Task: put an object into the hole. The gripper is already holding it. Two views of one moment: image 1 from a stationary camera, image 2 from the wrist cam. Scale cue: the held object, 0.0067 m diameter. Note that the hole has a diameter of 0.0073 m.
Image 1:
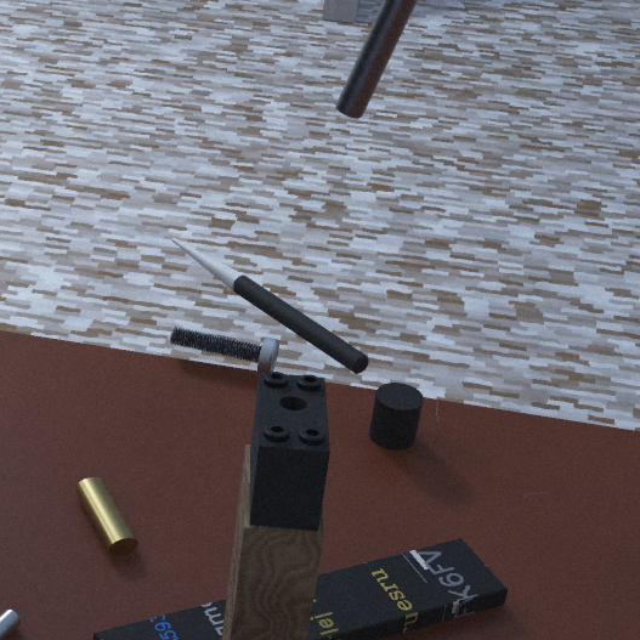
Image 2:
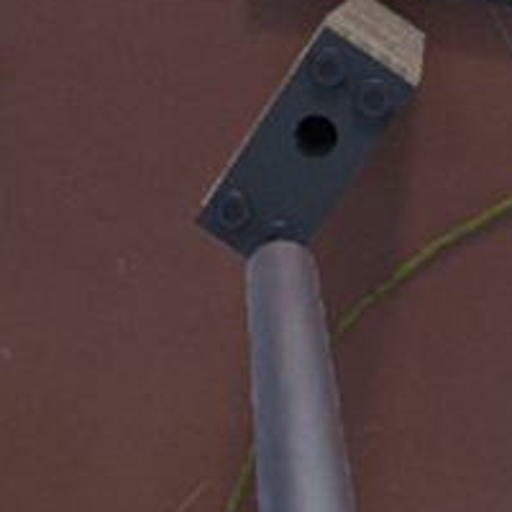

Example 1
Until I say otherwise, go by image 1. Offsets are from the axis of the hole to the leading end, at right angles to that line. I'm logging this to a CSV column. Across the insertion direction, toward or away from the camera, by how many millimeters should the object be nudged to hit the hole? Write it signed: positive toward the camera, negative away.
-5
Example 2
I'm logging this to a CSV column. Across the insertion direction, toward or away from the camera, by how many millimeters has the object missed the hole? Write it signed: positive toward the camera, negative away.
5
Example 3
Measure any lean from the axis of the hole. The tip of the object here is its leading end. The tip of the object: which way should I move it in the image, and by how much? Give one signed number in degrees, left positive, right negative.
-16°
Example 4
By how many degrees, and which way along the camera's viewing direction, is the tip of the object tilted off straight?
9° away from the camera
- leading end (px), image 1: (349, 109)
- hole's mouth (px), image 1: (293, 403)
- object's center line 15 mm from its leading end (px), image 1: (375, 53)
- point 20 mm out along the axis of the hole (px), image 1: (302, 335)
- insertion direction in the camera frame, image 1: [-0.04, 0.86, 0.51]
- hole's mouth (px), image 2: (315, 136)
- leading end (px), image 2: (281, 272)
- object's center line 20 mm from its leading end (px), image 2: (294, 390)
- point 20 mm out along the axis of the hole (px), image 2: (310, 147)
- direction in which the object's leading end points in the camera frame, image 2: [-0.04, -0.50, 0.86]
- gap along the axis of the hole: 81 mm
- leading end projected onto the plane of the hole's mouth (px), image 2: (316, 174)
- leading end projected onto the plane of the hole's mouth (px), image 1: (307, 414)
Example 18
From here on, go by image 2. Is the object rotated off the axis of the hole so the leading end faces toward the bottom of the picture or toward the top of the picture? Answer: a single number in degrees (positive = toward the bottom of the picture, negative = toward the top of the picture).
-17
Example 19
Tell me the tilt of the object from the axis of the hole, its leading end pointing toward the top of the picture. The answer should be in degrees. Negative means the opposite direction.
17
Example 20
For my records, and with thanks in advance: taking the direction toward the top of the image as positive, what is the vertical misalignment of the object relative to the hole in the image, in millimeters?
-6 mm
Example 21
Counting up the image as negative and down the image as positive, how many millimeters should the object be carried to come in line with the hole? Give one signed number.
-6 mm
